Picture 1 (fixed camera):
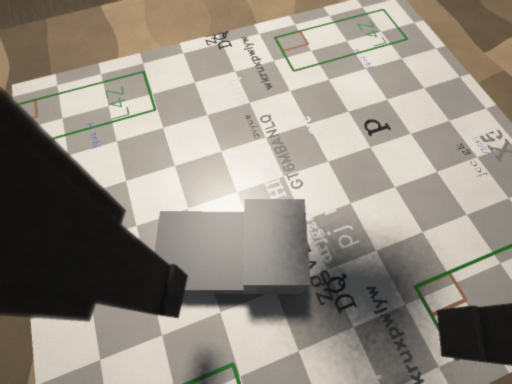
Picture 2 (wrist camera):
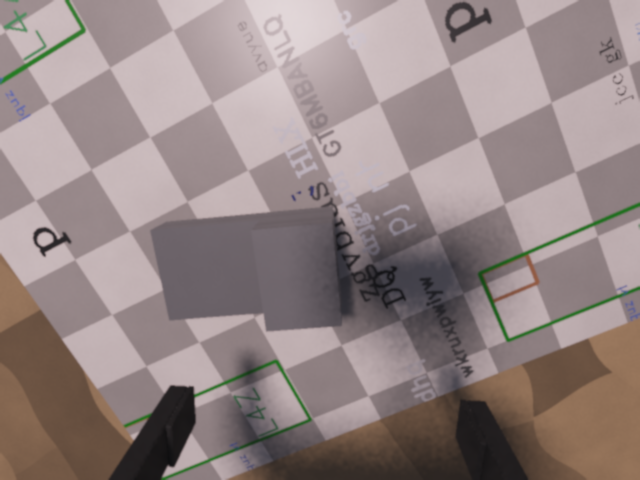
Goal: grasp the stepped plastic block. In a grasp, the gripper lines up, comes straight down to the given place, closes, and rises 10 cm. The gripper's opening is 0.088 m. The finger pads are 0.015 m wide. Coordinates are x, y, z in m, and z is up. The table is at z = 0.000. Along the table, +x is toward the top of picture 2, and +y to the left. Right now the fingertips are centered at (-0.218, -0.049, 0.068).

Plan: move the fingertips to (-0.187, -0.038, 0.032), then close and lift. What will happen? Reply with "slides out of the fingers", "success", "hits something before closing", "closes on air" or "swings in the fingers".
success

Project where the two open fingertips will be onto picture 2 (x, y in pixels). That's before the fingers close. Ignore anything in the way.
(191, 278) and (408, 288)

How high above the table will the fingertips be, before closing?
0.032 m

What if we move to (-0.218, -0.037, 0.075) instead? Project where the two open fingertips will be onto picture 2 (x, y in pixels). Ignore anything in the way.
(151, 416) and (424, 430)

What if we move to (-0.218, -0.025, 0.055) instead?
(144, 378) and (380, 390)
